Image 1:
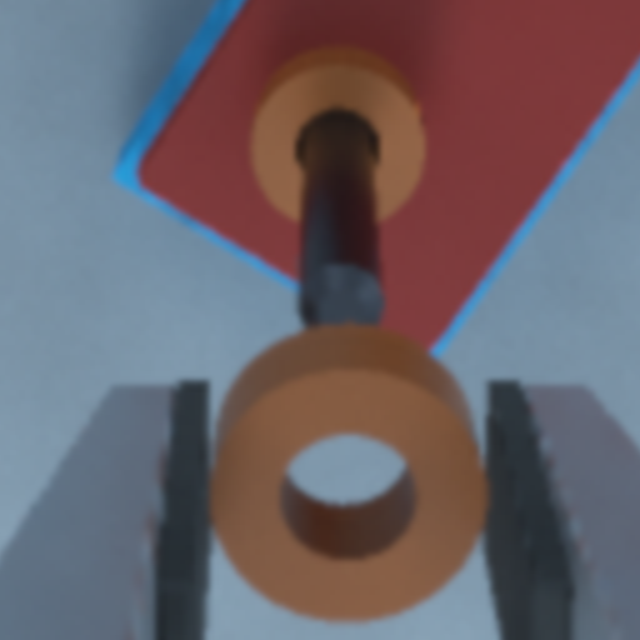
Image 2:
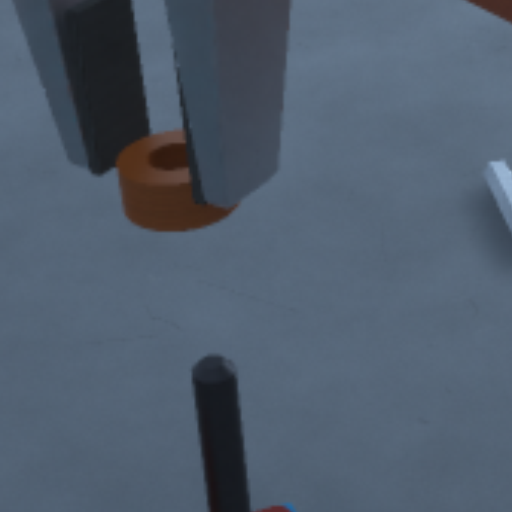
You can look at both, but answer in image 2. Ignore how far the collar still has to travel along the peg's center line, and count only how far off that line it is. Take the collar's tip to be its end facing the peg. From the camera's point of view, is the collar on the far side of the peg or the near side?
The near side
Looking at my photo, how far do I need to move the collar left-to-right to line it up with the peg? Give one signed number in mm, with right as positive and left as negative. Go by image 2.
+1.8 mm
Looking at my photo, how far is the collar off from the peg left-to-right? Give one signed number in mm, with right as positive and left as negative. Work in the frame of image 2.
-1.8 mm
